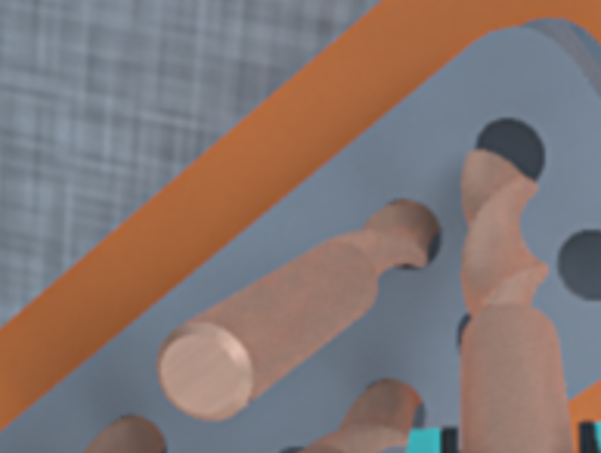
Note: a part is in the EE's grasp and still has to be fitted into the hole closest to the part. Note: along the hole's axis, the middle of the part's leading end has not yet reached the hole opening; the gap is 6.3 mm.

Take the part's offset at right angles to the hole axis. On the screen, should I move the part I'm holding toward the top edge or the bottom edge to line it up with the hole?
top
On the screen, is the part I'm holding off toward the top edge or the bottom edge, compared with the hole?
bottom
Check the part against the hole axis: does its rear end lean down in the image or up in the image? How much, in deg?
Down, 11.4 degrees
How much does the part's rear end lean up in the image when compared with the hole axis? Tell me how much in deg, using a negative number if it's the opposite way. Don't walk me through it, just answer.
-11.4
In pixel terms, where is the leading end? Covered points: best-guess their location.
[498, 174]
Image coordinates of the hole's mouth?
[509, 155]
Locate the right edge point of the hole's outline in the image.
[545, 156]
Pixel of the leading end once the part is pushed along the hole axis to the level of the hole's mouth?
[508, 167]
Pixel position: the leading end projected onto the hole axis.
[498, 162]
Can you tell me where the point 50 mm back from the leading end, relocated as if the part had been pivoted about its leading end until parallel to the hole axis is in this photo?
[388, 249]
